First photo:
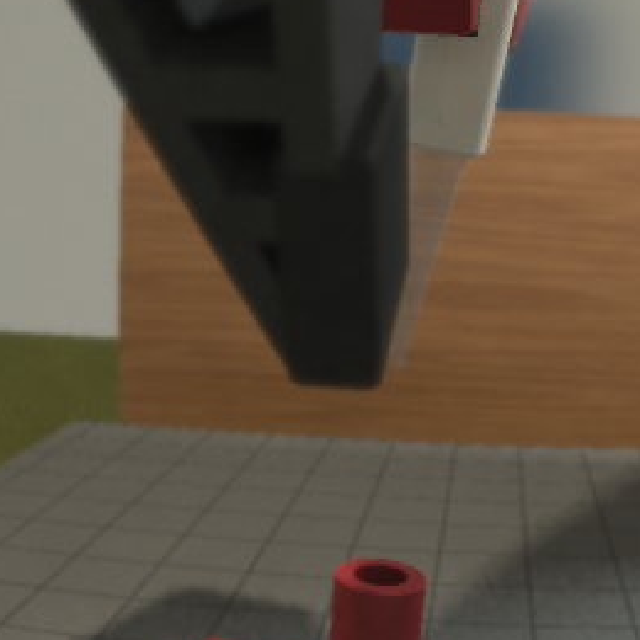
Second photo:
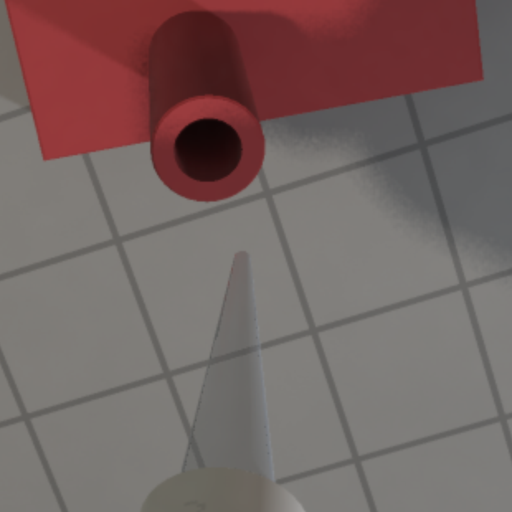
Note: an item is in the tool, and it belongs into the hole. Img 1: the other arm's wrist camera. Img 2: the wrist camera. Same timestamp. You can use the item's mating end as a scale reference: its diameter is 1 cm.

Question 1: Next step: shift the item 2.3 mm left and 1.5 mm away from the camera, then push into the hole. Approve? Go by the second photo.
No. Tilt the item's back end 8° right and 7° toward the camera, pivoting on its leading end. Then make that move, and guide it straight in.

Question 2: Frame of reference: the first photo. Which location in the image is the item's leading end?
[395, 368]

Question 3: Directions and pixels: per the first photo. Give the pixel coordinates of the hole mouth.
[380, 575]

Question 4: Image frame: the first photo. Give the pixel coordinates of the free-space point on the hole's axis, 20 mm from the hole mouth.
[389, 477]

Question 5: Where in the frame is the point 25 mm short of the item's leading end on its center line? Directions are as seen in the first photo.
[420, 239]

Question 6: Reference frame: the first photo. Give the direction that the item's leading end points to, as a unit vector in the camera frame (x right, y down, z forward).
[-0.21, 0.94, 0.26]

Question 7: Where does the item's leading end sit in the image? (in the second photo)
[242, 257]

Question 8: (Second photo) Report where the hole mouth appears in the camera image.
[207, 150]

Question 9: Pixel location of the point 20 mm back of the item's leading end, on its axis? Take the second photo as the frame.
[235, 365]

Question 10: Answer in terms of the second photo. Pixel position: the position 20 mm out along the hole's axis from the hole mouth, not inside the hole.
[215, 203]

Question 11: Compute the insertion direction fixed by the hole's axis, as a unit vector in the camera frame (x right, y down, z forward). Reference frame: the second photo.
[0.01, -0.34, 0.94]

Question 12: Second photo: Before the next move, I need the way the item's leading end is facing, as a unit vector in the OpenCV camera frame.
[0.12, -0.48, 0.87]

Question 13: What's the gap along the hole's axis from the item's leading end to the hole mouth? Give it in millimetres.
40.3 mm

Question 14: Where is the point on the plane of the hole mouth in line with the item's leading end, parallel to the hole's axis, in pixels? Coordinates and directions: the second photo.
[221, 139]

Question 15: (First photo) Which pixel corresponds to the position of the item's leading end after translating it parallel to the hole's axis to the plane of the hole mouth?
[376, 569]
